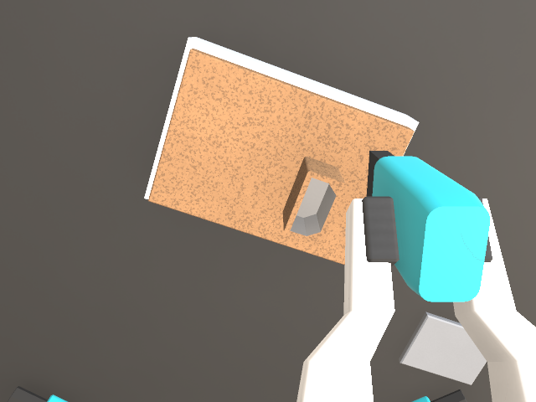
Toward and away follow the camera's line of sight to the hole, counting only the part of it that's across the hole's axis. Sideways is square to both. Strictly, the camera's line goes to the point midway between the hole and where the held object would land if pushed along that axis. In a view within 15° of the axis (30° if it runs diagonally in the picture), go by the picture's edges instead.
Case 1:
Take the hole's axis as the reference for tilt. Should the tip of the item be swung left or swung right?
It should be swung right.
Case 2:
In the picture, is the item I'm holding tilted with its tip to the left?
Yes
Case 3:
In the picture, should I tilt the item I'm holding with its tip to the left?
No
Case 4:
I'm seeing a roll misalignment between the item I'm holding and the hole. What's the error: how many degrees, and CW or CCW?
19.5° CCW
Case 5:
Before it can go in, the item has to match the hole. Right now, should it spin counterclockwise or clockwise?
clockwise
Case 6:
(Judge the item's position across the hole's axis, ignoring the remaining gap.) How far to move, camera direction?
1.1 mm away from the camera.
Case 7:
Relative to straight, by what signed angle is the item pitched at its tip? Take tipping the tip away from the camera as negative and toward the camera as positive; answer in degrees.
-2.8°
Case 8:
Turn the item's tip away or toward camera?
toward
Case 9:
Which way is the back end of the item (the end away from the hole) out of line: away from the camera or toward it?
Toward it
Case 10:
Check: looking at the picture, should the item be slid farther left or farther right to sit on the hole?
Farther left
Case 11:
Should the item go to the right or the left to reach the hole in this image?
The left
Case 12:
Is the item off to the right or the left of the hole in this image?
The right
